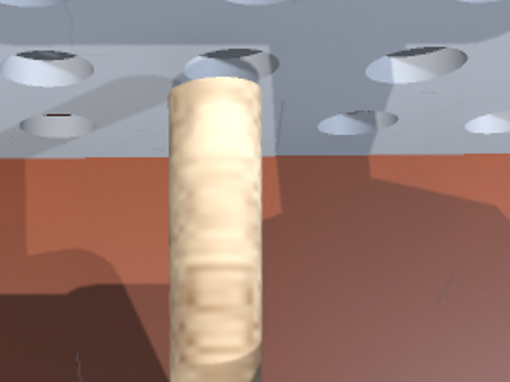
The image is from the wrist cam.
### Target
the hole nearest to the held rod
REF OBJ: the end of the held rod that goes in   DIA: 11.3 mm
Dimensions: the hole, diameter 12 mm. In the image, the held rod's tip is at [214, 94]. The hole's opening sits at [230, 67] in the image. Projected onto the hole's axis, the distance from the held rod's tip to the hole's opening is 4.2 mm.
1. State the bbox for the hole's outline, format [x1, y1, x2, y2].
[183, 48, 279, 84]
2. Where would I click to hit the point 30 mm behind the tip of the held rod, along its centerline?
[215, 339]
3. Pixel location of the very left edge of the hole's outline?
[183, 70]
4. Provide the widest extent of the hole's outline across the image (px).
96 px
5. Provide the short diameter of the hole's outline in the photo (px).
36 px
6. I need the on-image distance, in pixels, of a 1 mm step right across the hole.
8.1
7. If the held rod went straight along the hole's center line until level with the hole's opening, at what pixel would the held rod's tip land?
[214, 59]
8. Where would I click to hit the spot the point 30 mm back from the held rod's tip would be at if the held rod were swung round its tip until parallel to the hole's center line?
[215, 339]
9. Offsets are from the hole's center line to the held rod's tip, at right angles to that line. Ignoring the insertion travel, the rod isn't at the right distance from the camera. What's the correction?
Move it farther from the camera.
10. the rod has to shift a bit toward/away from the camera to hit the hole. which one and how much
away, 3.1 mm
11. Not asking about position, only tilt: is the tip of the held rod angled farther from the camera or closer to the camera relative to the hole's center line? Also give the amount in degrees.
0°
